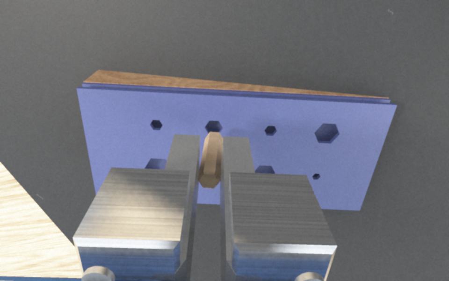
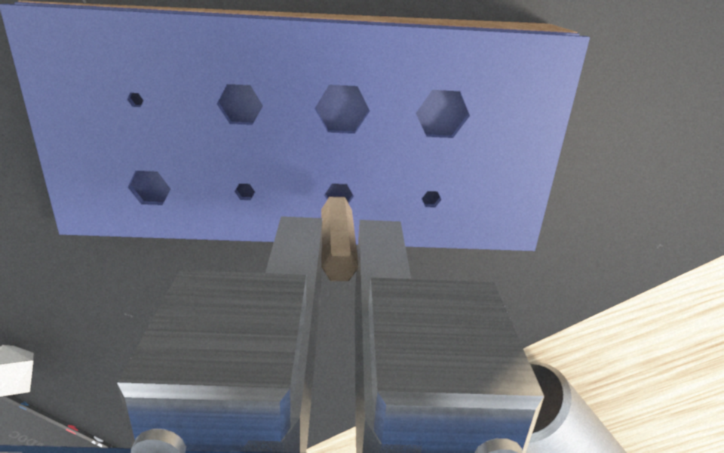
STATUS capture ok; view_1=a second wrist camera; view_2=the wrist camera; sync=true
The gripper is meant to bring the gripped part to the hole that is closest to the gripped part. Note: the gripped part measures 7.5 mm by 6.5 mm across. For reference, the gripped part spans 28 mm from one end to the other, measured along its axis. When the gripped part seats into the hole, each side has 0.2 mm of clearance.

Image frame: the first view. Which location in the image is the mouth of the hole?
[213, 127]
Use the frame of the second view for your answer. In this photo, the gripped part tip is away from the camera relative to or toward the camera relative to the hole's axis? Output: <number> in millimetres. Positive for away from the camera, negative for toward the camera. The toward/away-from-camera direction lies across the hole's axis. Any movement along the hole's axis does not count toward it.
-0.4
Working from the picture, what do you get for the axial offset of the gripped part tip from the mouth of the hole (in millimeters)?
8.8 mm
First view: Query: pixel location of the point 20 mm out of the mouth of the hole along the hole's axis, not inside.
[212, 151]
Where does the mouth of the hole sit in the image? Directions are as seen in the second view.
[339, 195]
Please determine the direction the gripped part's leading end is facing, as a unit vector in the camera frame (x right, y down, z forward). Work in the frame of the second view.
[-0.07, -0.45, 0.89]
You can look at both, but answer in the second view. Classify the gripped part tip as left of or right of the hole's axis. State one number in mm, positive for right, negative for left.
-0.5
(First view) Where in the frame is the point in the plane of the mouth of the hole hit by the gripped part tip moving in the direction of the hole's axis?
[214, 128]
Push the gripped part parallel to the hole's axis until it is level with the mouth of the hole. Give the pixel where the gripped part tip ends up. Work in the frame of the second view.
[337, 194]
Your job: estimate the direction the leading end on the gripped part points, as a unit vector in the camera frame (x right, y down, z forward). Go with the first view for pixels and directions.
[0.04, -0.50, 0.86]
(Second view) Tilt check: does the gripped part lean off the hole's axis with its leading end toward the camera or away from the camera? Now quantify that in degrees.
Away, 1°
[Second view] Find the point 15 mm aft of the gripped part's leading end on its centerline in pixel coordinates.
[338, 237]
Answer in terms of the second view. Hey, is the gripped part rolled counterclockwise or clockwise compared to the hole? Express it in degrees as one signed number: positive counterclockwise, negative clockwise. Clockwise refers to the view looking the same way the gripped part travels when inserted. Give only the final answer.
0
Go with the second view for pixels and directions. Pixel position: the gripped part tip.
[336, 208]
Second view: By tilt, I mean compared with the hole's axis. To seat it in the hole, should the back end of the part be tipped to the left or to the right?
left
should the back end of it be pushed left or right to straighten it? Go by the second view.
left
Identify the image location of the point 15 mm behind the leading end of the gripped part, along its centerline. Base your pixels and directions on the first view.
[211, 159]
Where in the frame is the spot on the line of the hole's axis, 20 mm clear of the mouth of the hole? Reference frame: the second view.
[338, 232]
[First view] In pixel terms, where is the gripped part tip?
[214, 138]
